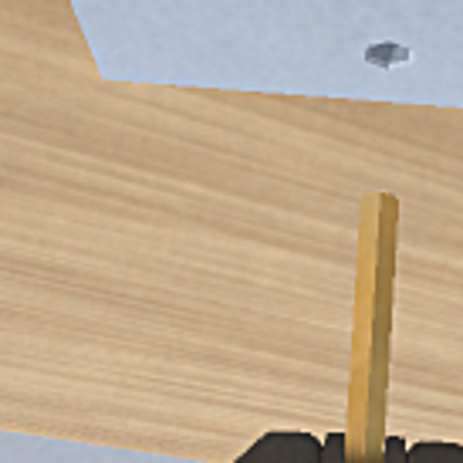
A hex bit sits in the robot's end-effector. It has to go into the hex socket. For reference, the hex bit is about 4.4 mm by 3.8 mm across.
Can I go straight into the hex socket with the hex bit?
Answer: Yes. It's lined up and straight, so slide it straight in.
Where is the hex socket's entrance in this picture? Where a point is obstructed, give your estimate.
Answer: [389, 55]
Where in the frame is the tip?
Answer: [380, 198]
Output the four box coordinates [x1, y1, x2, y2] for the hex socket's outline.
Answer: [369, 44, 410, 66]
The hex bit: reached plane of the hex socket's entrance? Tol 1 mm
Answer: No
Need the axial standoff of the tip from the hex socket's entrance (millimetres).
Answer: 15.0 mm
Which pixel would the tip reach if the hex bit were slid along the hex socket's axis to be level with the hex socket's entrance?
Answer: [389, 56]
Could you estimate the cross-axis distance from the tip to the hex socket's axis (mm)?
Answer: 0.0 mm
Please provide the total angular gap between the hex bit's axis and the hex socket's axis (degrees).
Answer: 0 degrees
